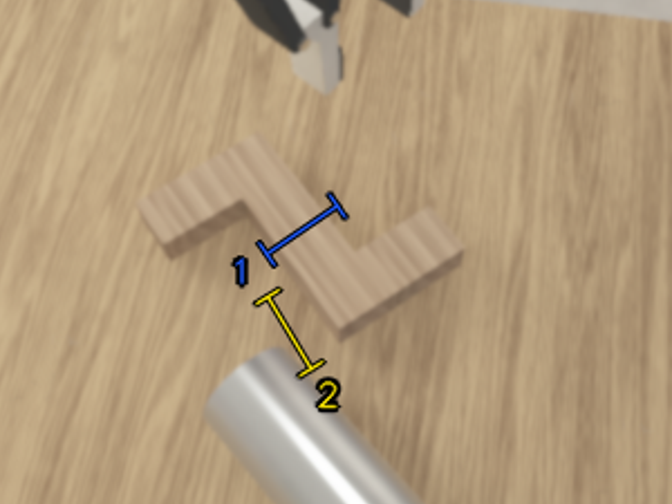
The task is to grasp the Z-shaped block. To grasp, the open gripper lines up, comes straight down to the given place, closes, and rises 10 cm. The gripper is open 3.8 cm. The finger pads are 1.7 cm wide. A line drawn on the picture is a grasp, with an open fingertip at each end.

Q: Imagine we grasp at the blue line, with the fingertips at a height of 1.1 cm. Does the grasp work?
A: Yes
